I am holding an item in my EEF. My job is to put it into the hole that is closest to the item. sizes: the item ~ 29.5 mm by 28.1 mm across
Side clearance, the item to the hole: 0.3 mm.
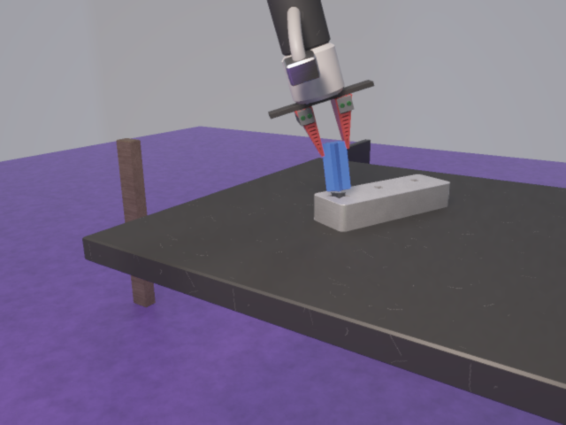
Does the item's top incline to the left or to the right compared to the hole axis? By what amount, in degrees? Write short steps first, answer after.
Tip at [338, 189]
50 mm back along its center line: [334, 149]
If it were straight, that would be at [339, 149]
The difference has a component of 5.4 px to the left
At about 0.83 px/mm, that's 5.4 / 0.83 = 6.5 mm
Its top leans asin(6.5 / 50) = 7° that way, so its tip points to the right
Answer: left, 7°
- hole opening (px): [338, 195]
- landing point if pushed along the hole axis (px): [338, 194]
